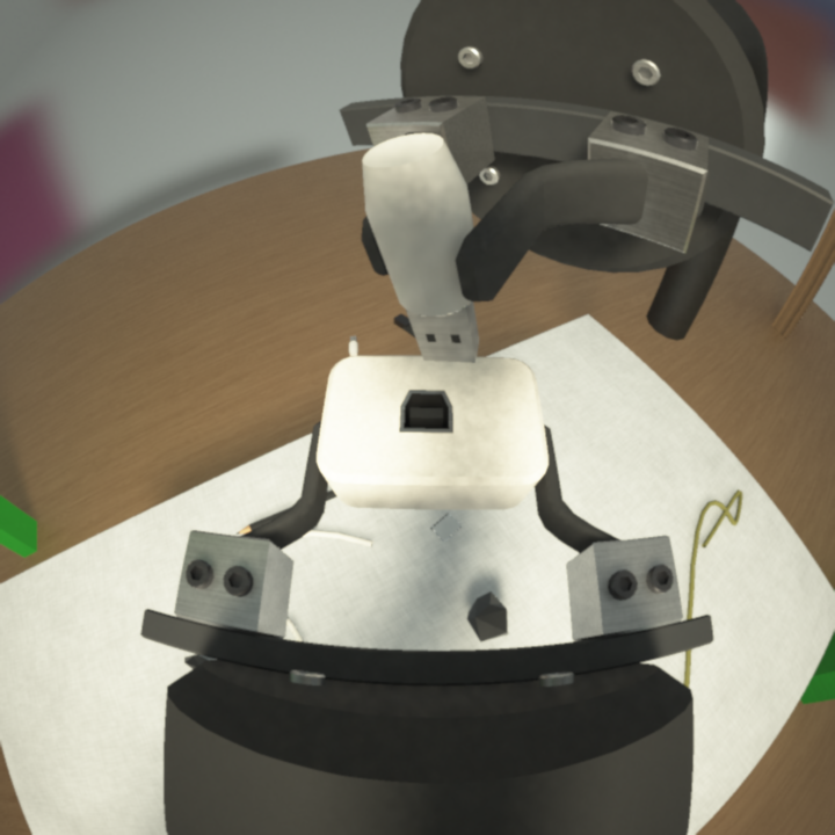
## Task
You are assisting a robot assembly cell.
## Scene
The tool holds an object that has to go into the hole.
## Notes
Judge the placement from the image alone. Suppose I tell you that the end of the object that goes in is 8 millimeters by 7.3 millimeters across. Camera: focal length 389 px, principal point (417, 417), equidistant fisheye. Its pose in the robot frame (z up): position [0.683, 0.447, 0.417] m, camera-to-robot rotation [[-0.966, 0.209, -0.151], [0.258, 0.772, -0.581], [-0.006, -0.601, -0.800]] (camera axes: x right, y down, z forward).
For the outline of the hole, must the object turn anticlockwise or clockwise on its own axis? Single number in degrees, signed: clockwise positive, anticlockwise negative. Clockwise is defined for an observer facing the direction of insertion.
-11
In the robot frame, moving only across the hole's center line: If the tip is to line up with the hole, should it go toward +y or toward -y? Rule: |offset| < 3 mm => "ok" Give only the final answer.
ok
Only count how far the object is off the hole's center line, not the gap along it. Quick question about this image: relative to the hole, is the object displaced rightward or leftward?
It's displaced rightward.
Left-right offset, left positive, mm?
-4 mm
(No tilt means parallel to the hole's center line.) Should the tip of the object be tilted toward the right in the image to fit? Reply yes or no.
no
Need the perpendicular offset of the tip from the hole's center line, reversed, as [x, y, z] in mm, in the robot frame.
[4.3, 0.6, -0.3]
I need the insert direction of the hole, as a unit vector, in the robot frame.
[-0.04, -0.13, -0.99]
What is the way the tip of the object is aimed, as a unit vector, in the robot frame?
[-0.24, -0.07, -0.97]
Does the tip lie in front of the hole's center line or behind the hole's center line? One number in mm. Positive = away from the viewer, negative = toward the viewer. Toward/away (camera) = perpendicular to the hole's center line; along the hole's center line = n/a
2
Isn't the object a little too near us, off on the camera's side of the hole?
No
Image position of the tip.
(453, 343)
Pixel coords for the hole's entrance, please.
(426, 410)
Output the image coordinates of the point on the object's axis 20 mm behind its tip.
(427, 239)
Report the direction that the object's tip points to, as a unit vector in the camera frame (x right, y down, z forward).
[0.22, 0.47, 0.85]
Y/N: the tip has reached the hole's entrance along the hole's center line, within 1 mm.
No
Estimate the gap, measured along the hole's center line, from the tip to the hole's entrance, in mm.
18
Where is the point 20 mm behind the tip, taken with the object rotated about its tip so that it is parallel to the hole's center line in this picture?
(463, 237)
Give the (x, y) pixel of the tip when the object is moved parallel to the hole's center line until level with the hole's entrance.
(447, 403)
